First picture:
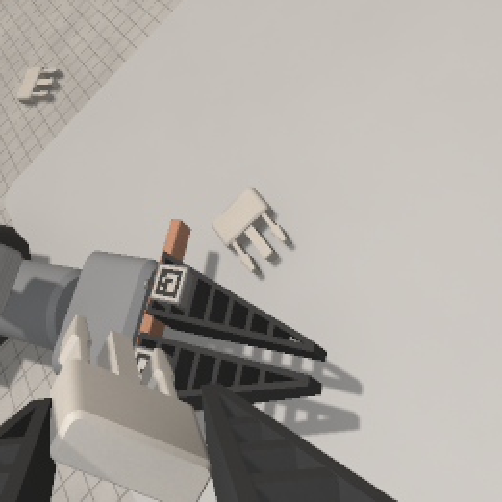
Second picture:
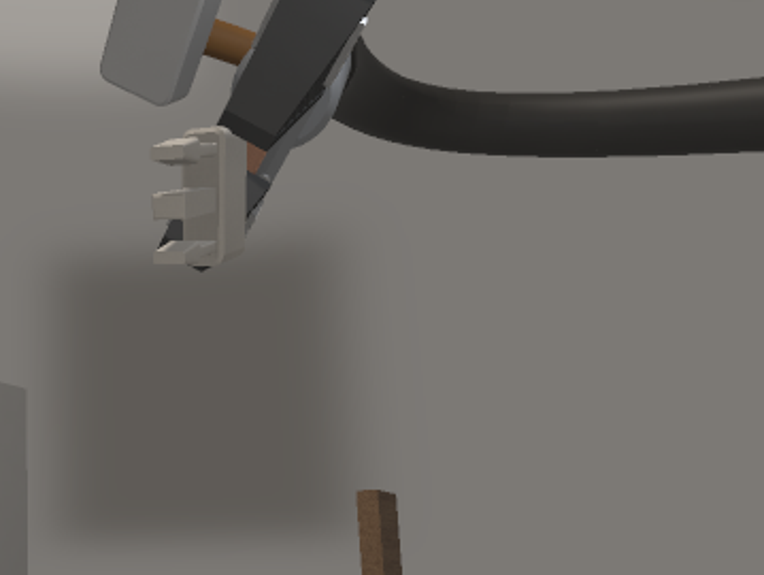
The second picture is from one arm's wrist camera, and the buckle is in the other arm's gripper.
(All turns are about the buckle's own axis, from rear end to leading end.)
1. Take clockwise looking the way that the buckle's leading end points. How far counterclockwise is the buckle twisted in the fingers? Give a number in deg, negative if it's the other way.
-32

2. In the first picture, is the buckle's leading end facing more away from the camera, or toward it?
Away

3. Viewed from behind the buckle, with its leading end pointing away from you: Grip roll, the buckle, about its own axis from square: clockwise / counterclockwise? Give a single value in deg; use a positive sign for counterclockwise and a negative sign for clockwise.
-32
